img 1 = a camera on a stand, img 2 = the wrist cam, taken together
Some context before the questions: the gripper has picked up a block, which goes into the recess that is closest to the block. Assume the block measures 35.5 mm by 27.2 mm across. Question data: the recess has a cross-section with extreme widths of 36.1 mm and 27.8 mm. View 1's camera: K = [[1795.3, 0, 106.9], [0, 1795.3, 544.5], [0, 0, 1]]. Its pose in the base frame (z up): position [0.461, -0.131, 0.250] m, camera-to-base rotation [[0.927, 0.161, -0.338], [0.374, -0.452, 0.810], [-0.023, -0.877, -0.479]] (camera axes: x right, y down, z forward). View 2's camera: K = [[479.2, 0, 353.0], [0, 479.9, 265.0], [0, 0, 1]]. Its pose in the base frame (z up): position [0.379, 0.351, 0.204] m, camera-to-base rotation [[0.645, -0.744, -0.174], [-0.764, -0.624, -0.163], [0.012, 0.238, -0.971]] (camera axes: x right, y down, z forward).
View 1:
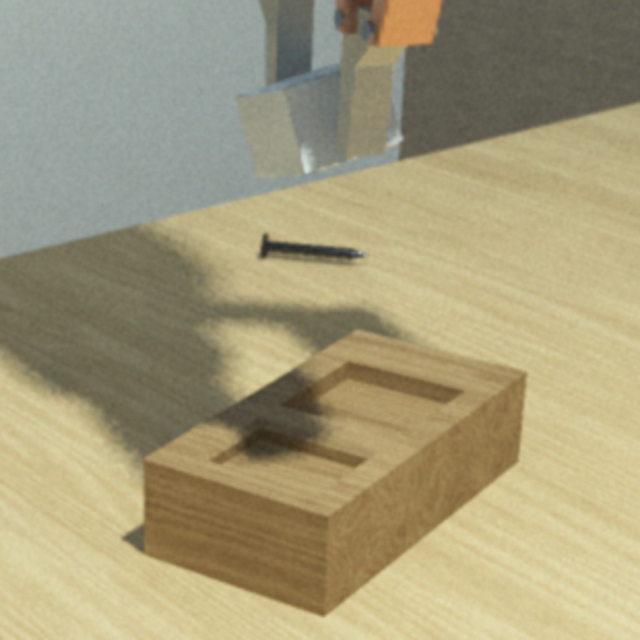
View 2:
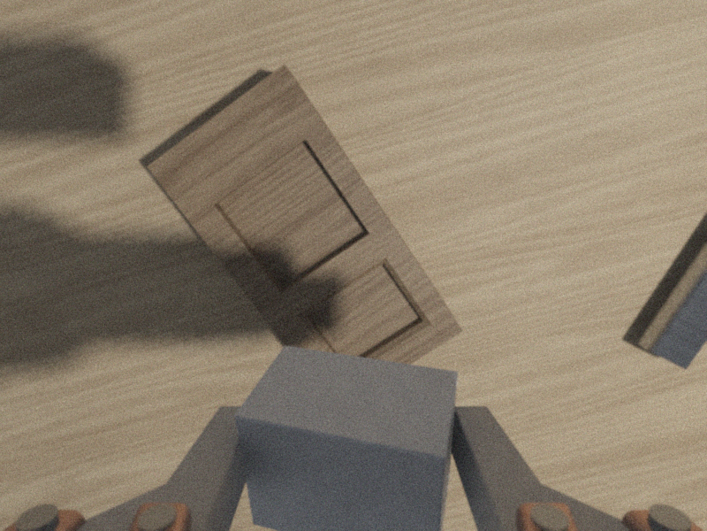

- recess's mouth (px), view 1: (287, 454)
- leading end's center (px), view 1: (328, 159)
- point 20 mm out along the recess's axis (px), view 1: (289, 388)
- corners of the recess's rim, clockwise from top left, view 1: (205, 456), (260, 421), (369, 452), (316, 489)
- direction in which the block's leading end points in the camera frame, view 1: [0.30, 0.92, 0.26]
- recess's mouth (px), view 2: (364, 319)
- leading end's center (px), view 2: (368, 410)
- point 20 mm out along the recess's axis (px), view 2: (366, 340)
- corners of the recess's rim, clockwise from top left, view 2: (305, 316), (384, 264), (423, 322), (346, 371)
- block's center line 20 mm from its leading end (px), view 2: (339, 487)
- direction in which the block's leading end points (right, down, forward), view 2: [0.28, -0.41, 0.87]
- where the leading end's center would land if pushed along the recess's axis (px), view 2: (359, 294)
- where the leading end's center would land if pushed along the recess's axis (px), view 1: (317, 445)

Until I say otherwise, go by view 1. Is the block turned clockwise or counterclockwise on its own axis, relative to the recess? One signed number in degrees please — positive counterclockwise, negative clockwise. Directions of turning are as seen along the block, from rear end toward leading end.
-34.3

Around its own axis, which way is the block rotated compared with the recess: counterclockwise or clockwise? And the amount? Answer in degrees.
clockwise, 34.3°

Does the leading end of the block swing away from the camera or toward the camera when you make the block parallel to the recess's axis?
away

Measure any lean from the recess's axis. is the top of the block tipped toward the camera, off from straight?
no

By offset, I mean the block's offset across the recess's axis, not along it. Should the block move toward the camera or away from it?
toward

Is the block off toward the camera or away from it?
away

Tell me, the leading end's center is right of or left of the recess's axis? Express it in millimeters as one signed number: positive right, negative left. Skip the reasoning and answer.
8

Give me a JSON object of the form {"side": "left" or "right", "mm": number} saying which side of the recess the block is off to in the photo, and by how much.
{"side": "right", "mm": 8}
